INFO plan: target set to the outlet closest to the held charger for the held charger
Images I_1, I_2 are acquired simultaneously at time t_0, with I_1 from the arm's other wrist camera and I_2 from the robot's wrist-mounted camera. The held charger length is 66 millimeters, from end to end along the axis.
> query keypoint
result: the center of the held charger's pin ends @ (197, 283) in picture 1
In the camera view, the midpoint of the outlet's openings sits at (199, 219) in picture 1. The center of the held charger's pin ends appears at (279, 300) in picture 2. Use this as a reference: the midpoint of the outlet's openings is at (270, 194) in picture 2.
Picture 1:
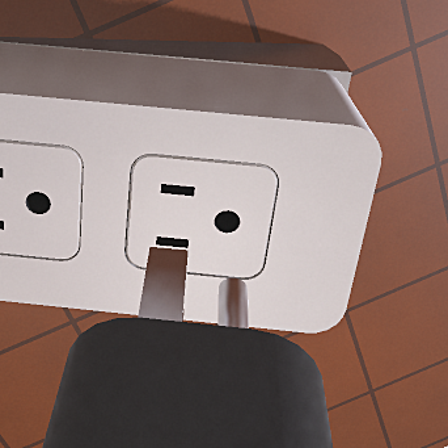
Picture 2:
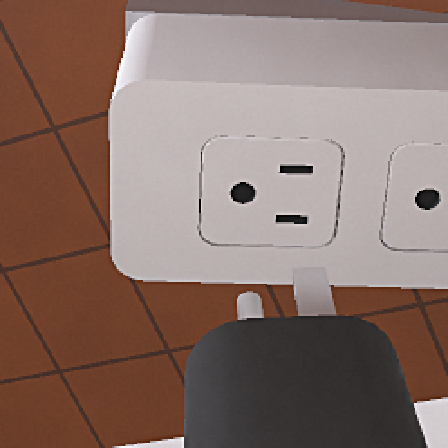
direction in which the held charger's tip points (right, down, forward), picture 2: [-0.07, -0.30, 0.95]
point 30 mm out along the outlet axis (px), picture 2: (276, 287)
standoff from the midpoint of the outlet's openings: 28 mm
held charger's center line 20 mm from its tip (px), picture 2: (291, 372)
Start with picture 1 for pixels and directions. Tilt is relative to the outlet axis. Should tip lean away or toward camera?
away
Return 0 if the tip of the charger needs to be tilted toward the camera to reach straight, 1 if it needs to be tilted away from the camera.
1
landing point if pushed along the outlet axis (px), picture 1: (196, 200)
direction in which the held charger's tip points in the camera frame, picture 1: [0.12, -0.47, 0.87]
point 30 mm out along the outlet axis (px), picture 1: (200, 310)
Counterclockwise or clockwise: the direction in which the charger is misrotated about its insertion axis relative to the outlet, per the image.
counterclockwise
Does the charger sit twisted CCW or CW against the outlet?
It sits twisted 2° CCW.
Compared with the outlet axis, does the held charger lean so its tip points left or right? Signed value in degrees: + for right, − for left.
+3
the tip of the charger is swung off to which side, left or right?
right
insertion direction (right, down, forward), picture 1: [0.08, -0.39, 0.92]
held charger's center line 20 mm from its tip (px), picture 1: (191, 378)
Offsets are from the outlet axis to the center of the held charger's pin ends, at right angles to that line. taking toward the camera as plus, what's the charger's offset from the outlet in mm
+4 mm
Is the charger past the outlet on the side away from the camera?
No
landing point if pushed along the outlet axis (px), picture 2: (273, 210)
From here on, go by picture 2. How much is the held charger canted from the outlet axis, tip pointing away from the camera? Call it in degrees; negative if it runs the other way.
+5
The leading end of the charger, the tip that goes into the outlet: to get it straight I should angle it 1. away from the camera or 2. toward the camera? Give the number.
2
